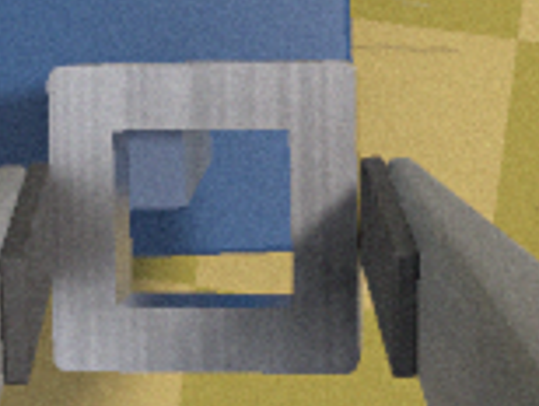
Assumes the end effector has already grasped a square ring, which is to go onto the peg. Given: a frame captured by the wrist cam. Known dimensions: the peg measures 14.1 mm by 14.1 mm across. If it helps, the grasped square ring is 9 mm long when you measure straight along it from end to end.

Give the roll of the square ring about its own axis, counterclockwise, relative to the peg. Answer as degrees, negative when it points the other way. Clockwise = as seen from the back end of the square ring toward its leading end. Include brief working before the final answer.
Across its leading end, its midline runs from (210, 61) to (216, 355)
Matched to the peg, that would run from (206, 61) to (219, 355)
So it's rolled about 1° clockwise
Final answer: -1
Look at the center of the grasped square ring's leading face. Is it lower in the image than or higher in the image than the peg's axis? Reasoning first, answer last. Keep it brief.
Leading end at (213, 208), peg at (121, 147)
Gap along the axis ≈ 4.7 mm
Pushed straight on, it lands at (215, 203)
Its miss has a component of 55.7 px down in the image
Scale that way ≈ 8.86 px/mm
Offset = 55.7 / 8.86 = 6.3 mm
Final answer: lower
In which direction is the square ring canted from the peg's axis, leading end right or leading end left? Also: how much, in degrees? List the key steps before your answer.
Leading end at (213, 208)
10 mm back along its center line: (200, 220)
If it were straight, that would be at (208, 220)
The difference has a component of 8.1 px left
At about 9.66 px/mm, that's 8.1 / 9.66 = 0.8 mm
Its back end leans asin(0.8 / 10) = 5° that way, so its leading end points right
Final answer: right, 5 degrees
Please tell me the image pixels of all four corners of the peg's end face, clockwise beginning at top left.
(56, 87), (180, 82), (185, 207), (62, 211)
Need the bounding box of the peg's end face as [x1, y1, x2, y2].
[56, 82, 185, 211]
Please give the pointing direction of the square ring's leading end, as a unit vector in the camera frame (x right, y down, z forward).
[0.14, -0.02, 0.99]
